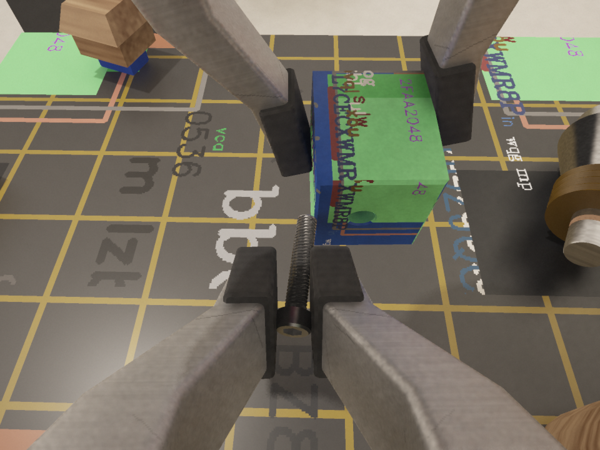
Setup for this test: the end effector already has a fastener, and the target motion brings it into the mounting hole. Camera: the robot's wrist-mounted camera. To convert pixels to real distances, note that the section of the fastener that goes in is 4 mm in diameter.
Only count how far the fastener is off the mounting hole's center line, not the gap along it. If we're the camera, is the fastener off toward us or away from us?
toward us
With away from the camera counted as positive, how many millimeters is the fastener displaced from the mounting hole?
-2 mm
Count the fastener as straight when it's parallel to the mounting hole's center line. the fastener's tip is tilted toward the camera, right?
no
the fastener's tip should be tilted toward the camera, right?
yes
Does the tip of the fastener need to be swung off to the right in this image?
No.
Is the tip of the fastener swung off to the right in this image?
Yes.
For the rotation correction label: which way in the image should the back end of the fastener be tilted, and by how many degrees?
Right, 7°
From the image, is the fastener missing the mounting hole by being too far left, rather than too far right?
Yes
